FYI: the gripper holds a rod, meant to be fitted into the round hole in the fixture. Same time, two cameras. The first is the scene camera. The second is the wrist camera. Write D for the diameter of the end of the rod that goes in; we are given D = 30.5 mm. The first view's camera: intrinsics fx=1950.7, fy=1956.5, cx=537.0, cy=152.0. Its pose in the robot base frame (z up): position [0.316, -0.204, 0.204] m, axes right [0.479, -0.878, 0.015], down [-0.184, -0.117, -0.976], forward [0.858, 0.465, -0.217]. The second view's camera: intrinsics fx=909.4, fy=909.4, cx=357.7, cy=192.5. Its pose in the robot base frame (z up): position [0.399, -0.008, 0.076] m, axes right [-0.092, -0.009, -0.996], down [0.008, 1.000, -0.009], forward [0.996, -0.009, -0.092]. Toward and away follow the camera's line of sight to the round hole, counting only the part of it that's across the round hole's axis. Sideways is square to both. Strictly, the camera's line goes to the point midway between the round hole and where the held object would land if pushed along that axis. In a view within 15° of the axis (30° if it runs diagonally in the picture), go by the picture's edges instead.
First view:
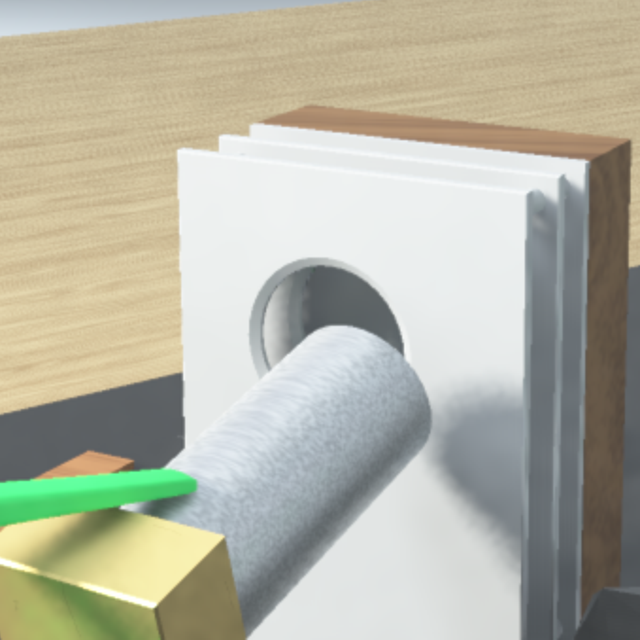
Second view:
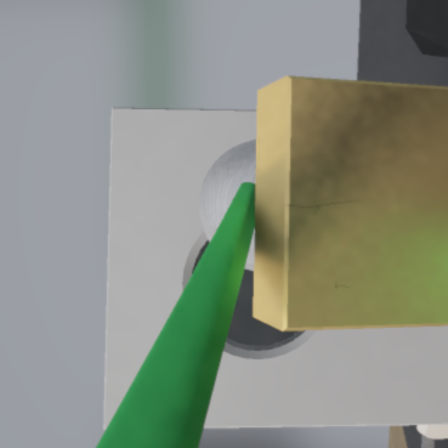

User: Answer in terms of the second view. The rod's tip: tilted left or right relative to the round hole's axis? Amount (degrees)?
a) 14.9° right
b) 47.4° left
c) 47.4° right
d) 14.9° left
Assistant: d
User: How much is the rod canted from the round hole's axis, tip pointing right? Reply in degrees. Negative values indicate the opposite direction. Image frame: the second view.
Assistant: -14.9
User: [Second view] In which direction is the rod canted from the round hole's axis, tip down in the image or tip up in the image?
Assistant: up
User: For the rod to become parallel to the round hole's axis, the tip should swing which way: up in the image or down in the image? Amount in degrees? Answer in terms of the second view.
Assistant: down, 4.0°
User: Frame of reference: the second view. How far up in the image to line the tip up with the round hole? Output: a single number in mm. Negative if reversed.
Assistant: -18.2
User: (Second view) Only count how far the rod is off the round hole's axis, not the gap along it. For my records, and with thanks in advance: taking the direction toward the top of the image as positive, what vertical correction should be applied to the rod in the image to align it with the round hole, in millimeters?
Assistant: -18.2 mm
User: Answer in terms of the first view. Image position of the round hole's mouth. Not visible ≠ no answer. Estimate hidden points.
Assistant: [328, 347]
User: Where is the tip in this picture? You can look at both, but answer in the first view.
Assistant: [368, 389]
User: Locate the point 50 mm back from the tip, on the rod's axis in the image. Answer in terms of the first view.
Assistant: [214, 542]
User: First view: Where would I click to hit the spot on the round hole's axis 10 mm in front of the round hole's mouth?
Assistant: [302, 362]
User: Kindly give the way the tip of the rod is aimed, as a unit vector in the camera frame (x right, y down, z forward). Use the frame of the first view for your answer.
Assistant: [0.46, -0.43, 0.78]
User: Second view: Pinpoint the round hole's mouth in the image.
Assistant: [258, 283]
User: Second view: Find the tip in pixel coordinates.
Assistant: [262, 205]
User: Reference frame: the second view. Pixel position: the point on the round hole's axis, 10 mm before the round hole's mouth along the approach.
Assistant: [258, 283]
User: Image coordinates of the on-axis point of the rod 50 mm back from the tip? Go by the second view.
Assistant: [330, 205]
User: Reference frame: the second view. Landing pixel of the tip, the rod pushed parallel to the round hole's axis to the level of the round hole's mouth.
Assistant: [263, 210]
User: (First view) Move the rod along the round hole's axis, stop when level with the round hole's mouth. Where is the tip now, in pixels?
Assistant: [407, 365]
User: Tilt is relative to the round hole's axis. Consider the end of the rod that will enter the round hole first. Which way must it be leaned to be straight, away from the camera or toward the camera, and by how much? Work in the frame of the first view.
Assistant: Away from the camera, 11.9°
